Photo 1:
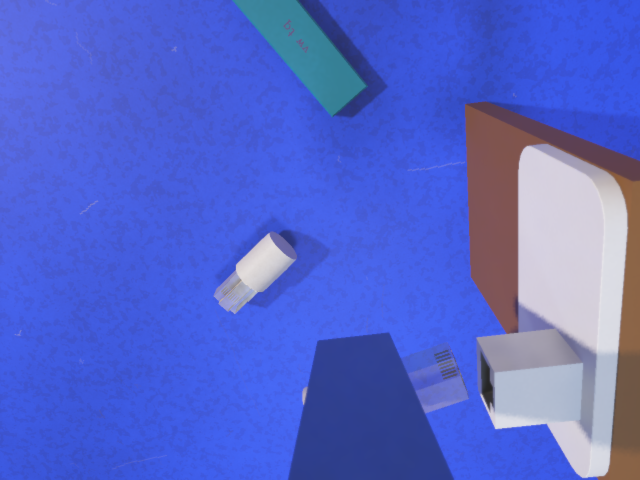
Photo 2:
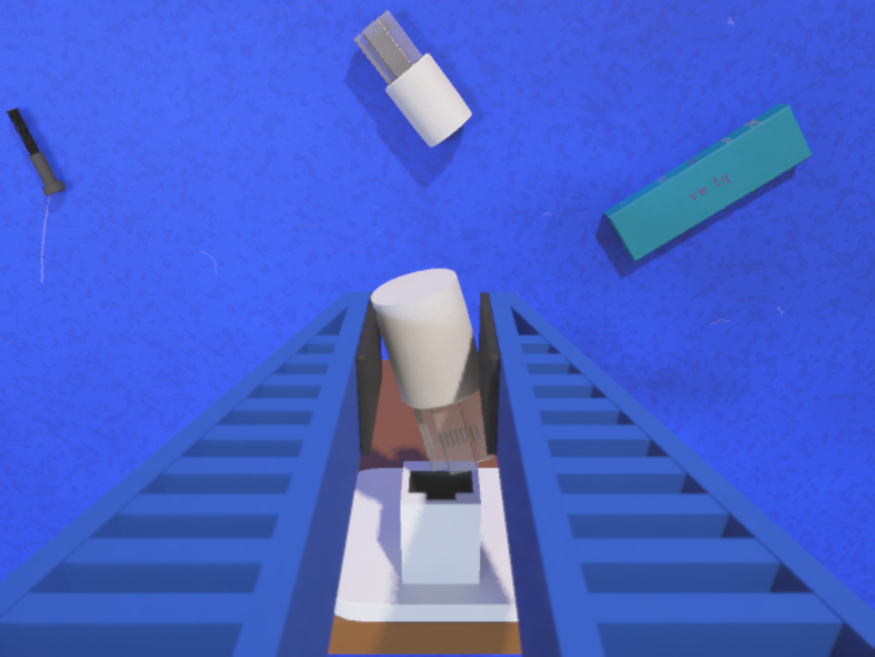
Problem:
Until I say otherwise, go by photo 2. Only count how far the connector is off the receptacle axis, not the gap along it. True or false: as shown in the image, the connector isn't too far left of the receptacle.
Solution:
True
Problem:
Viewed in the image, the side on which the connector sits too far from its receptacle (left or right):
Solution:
Right
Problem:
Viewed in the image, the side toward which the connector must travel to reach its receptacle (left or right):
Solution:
Left
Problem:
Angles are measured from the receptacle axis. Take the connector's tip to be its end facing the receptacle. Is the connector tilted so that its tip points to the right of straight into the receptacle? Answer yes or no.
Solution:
yes
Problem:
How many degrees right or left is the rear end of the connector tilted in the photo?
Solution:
14.5° left.
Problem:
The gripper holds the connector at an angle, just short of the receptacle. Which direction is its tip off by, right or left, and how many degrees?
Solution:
Right, 14.5 degrees
